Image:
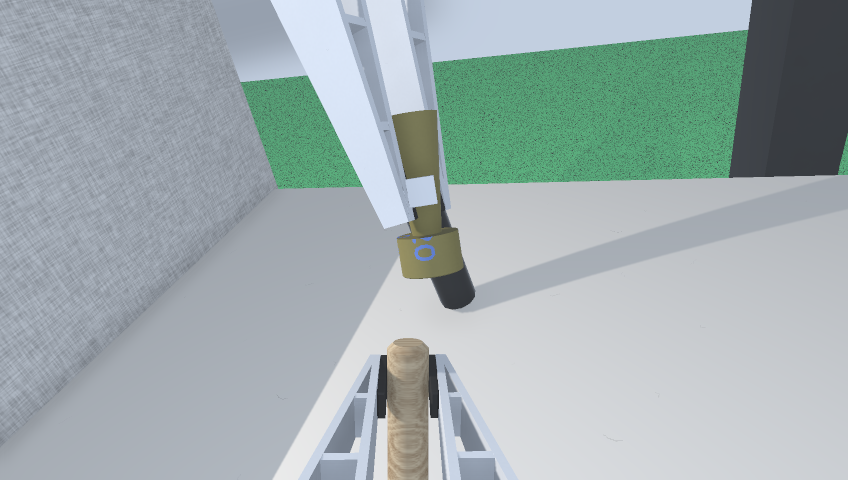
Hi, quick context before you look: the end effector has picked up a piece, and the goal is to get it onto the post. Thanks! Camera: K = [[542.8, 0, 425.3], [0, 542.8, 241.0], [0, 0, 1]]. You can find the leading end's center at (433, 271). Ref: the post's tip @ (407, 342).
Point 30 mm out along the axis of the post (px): (407, 250)
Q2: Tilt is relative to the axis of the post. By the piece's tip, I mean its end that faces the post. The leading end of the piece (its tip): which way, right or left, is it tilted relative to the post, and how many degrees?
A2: Right, 9.0°
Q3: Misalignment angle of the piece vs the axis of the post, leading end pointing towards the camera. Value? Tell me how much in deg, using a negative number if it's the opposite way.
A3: -0.7
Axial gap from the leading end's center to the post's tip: 23.6 mm
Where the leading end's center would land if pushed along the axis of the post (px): (432, 344)
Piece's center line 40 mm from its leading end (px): (413, 143)
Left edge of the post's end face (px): (393, 342)
